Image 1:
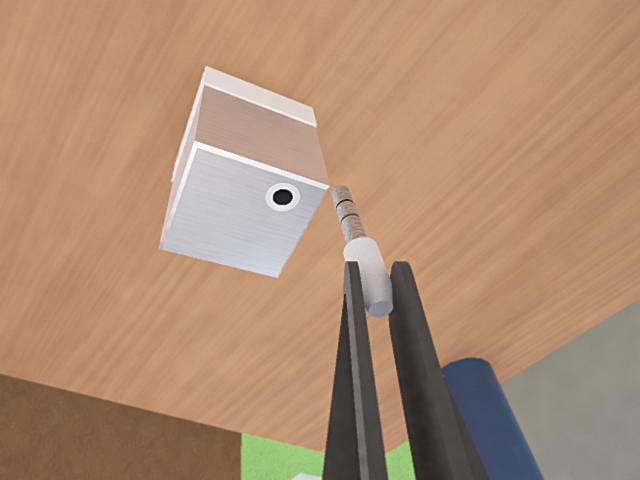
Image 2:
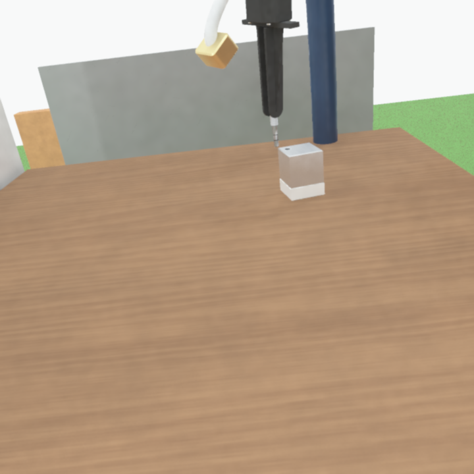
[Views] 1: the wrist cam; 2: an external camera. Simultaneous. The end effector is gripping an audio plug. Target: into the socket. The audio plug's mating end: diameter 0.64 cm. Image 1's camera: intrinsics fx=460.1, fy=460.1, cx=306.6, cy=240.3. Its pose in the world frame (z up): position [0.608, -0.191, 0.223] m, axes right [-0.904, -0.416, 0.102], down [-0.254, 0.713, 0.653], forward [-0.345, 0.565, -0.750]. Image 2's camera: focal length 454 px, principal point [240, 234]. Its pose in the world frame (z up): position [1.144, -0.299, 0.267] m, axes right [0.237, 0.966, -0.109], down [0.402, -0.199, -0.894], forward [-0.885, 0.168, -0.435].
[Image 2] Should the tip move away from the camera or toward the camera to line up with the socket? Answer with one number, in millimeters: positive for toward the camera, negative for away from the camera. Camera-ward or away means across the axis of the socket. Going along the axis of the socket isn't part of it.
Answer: 13.2
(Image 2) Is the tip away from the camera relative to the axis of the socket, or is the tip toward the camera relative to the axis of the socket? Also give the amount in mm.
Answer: Away, 13.2 mm
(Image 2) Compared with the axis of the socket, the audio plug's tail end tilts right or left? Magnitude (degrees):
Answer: Left, 1 degree
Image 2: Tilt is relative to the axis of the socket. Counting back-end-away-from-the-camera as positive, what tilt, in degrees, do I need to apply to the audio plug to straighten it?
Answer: -2 degrees
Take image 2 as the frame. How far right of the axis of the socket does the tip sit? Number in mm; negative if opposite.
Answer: -14.4
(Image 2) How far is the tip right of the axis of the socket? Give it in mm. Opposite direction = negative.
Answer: -14.4
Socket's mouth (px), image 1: [282, 197]
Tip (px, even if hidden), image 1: [339, 191]
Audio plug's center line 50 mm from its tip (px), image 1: [378, 302]
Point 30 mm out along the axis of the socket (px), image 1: [289, 257]
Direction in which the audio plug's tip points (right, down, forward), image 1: [-0.15, -0.65, 0.74]
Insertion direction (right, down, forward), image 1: [-0.10, -0.65, 0.75]
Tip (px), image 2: [276, 146]
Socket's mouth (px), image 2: [287, 149]
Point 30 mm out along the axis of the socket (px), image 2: [285, 127]
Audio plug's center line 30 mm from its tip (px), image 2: [274, 124]
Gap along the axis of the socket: 1.0 mm
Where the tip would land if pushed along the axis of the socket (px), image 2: [276, 147]
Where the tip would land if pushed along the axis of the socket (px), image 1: [339, 189]
